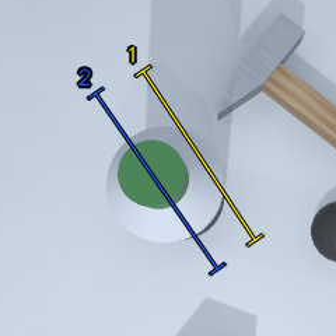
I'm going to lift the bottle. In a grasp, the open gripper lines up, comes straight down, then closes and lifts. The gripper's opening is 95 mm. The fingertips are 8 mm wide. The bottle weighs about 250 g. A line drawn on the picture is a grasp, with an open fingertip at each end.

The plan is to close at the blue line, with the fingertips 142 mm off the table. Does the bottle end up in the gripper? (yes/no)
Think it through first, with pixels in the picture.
Open fingertips: (95, 93) and (217, 269)
Way in: clear.
The fingers overlap it by 13 mm from their tips.
Width at the pads: 27 mm
Once gripped, the pads press on it head-on.
Weight: about 250 g
Center of mass: (174, 190), 1 mm horizontally from the middle of where it's gripped
The pads can hold that.
Answer: yes
